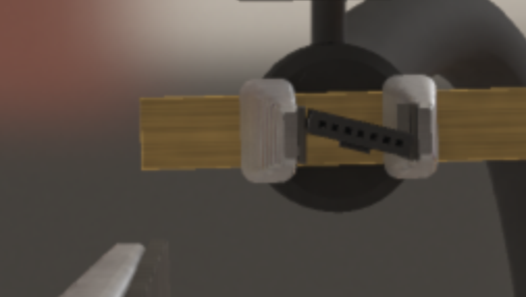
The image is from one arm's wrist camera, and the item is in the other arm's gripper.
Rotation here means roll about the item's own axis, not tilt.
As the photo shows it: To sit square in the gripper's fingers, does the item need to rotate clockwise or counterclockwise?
Counterclockwise

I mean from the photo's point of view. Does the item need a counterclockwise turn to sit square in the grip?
Yes

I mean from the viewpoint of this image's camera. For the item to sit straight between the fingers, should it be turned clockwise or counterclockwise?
Counterclockwise
